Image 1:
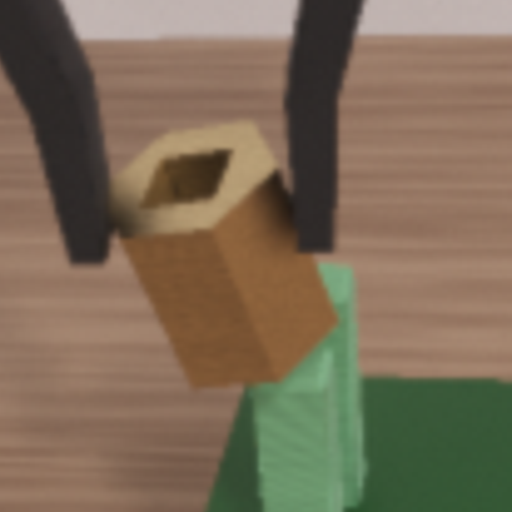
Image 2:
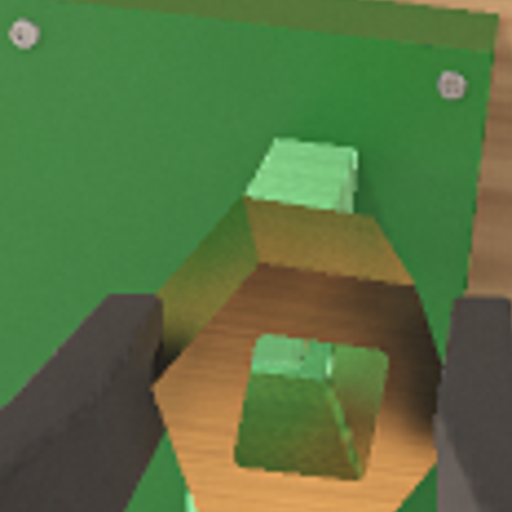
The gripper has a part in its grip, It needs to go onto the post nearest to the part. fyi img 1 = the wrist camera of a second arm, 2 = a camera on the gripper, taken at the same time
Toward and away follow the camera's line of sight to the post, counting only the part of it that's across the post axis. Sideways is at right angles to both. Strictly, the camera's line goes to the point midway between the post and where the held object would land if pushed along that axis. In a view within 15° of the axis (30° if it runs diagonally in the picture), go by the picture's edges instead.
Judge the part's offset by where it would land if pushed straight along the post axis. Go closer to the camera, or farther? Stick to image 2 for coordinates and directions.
Farther.
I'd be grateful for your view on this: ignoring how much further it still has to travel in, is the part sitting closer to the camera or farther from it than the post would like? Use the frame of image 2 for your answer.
closer
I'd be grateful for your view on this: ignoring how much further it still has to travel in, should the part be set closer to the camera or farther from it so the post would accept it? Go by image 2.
farther
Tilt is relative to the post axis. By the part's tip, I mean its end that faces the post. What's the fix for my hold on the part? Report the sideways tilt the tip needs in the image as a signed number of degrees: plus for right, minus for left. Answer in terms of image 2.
10°
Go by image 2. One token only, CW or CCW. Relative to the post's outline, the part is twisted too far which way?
CW
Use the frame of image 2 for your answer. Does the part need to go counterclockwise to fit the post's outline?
Yes
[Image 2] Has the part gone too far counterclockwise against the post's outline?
No
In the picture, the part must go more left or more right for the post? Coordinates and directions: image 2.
More left
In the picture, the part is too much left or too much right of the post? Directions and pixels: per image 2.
Too much right
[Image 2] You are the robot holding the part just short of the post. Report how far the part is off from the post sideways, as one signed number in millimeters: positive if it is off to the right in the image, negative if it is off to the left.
+3.4 mm
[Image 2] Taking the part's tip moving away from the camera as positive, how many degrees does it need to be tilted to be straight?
-13°
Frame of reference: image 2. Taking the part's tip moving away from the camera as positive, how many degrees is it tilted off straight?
13°
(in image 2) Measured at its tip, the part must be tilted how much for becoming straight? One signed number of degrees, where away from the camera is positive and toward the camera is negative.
-13°
